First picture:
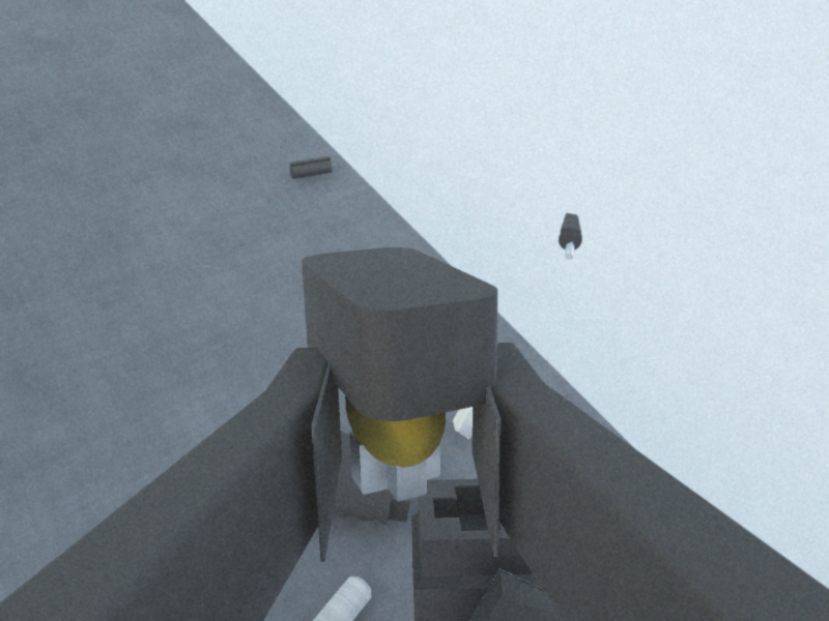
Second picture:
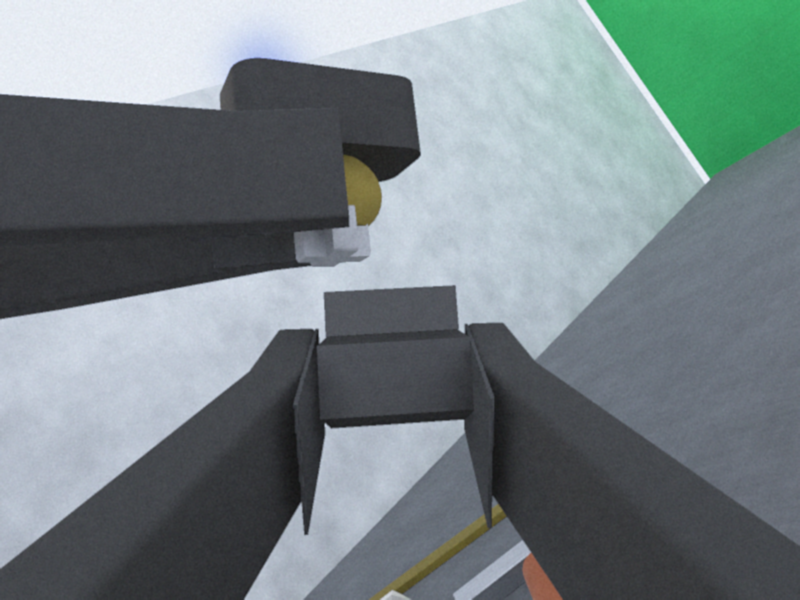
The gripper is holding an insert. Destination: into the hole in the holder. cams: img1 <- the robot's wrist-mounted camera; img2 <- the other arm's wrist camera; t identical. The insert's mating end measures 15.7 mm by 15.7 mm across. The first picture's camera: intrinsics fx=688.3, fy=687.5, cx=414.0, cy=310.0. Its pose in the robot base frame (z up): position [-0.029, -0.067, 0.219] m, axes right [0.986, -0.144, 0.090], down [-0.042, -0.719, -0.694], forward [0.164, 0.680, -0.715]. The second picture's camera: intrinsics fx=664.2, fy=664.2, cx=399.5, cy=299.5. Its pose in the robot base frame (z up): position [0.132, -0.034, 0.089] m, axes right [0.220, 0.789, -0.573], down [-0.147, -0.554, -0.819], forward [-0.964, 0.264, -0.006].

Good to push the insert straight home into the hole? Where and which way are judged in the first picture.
Not yet. Swing the insert's rear end 3° further from the camera, pivoting on its tip. Roll it 22° clockwise, as seen from its rear end. Shift the insert 16 mm to the right and 11 mm further from the camera. Then slide it straight in.
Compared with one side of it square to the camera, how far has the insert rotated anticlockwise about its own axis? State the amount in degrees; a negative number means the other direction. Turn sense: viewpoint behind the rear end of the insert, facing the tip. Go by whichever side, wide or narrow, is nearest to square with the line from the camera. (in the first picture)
+21
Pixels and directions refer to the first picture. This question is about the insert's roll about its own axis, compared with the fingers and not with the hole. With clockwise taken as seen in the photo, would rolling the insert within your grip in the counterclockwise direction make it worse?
Yes
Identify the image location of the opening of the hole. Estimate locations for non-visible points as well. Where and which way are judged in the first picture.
(476, 506)
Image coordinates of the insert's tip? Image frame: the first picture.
(396, 478)
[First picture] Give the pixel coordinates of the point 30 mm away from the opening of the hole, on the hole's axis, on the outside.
(476, 369)
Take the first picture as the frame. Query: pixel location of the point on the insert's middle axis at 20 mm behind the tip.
(393, 380)
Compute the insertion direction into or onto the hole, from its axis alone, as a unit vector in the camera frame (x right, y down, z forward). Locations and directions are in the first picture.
[0.02, 0.97, 0.24]
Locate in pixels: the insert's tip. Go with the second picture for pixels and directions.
(334, 259)
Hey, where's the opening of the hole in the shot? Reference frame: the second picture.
(386, 299)
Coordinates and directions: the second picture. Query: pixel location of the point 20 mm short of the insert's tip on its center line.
(325, 173)
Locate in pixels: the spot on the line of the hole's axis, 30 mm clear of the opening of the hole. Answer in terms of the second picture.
(377, 154)
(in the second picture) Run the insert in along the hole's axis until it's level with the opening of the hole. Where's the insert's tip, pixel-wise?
(336, 313)
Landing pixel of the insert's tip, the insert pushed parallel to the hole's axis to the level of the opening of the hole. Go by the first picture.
(398, 535)
